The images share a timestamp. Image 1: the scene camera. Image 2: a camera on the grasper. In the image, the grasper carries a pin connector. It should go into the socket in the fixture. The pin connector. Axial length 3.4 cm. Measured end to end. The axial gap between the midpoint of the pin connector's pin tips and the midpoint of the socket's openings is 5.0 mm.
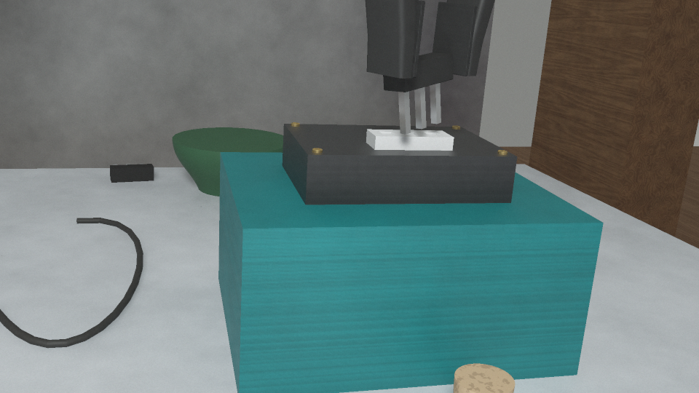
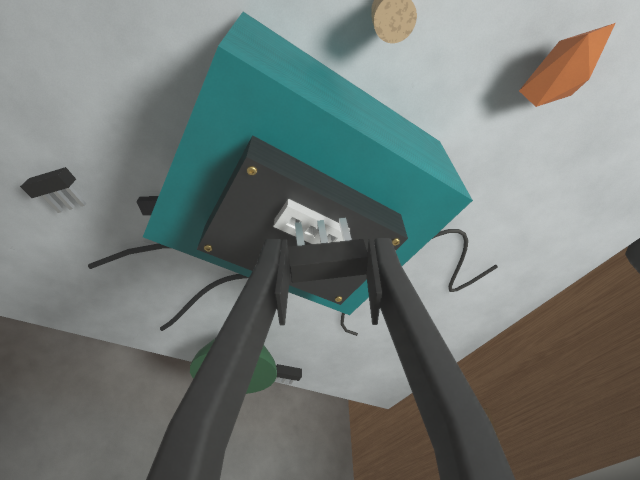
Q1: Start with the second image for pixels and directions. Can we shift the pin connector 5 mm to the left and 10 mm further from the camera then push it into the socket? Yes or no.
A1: No. Tilt the pin connector's tail end 7° to the left and 4° nearer to the camera, pivoting on its leading end. Turn it 33° clockwise, as seen from its tail end. Then make that move, and slide it straight in.
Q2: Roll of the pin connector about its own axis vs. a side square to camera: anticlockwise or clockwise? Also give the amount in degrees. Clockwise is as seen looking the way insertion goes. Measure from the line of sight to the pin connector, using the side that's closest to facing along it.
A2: 7° clockwise
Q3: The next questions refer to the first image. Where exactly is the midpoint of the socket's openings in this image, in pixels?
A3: (410, 133)
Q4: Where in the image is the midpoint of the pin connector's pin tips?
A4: (421, 127)
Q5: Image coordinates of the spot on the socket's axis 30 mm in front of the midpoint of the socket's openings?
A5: (415, 73)
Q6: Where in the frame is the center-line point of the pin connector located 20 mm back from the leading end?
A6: (419, 87)
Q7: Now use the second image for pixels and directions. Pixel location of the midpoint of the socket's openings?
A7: (312, 231)
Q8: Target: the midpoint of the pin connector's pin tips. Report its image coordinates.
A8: (320, 222)
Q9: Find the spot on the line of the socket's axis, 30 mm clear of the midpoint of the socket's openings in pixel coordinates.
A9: (312, 269)
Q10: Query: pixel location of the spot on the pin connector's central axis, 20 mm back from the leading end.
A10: (325, 249)
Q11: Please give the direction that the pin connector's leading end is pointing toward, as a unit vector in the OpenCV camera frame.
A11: [-0.14, -0.71, 0.69]
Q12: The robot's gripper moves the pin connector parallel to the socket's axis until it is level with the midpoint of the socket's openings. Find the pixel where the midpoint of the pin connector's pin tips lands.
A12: (320, 216)
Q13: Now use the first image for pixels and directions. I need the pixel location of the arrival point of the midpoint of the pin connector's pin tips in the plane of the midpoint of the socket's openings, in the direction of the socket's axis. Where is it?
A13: (420, 138)
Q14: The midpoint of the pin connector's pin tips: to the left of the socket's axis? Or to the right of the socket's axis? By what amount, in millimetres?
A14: 5 mm right
